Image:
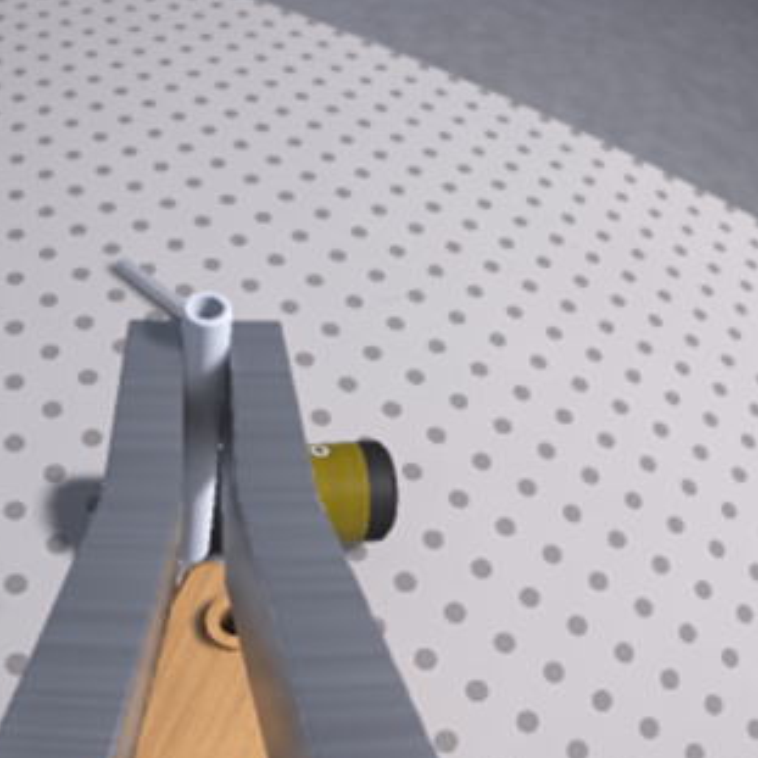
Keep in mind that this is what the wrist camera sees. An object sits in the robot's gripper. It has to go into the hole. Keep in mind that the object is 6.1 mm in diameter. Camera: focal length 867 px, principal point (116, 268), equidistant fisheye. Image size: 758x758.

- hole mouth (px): (234, 620)
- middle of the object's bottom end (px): (190, 547)
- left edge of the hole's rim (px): (218, 618)
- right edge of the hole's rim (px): (250, 623)
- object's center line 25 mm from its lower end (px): (197, 465)
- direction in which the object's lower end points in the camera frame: [0.03, 0.75, 0.66]
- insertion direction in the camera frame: [0.03, 0.72, 0.70]
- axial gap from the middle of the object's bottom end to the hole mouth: 27.0 mm
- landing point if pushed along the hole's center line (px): (184, 607)
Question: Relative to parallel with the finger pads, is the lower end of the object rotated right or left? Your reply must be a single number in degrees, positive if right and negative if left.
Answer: 0
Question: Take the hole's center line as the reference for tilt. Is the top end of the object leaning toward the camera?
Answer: No
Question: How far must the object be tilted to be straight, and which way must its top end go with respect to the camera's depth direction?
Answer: 3 degrees, top end toward the camera
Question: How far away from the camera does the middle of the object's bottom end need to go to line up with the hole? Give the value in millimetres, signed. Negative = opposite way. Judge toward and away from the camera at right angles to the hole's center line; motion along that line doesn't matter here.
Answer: -1.3
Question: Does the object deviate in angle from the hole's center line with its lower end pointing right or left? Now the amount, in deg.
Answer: 1 degree right
